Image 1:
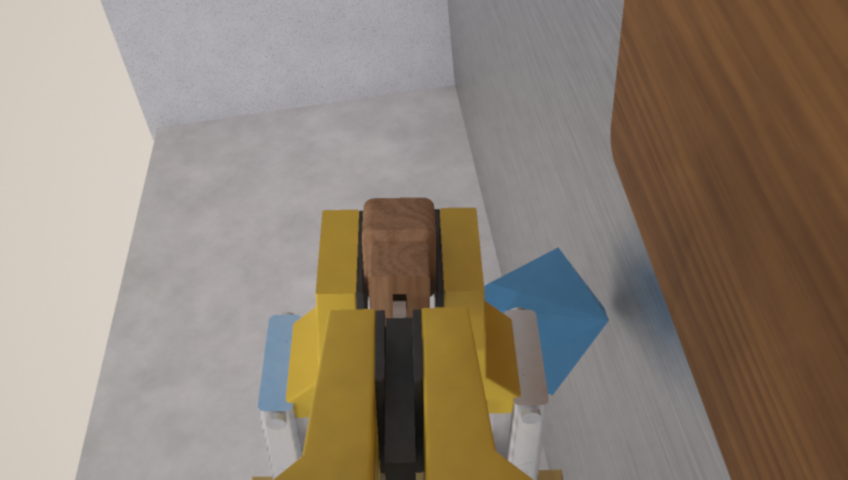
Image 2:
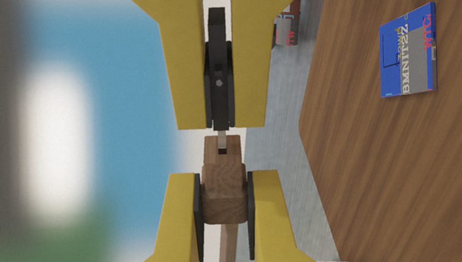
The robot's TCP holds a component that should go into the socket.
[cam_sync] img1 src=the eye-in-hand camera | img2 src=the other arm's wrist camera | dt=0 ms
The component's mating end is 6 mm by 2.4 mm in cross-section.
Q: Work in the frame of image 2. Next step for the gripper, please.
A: It's lined up and straight, so push it straight in.
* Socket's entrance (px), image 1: [399, 306]
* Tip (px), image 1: [399, 312]
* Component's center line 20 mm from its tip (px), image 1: [400, 396]
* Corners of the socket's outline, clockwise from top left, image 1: [392, 294], [406, 293], [407, 318], [393, 318]
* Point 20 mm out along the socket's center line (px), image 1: [400, 388]
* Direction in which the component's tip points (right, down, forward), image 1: [-0.03, -0.63, 0.78]
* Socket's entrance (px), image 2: [222, 148]
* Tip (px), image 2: [222, 143]
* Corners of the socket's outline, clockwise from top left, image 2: [218, 142], [226, 142], [227, 154], [218, 154]
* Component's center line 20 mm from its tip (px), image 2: [219, 82]
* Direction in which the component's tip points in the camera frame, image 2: [0.03, 0.85, 0.53]
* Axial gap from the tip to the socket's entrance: 1.9 mm
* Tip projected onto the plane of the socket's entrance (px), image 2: [222, 148]
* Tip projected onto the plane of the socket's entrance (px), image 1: [399, 305]
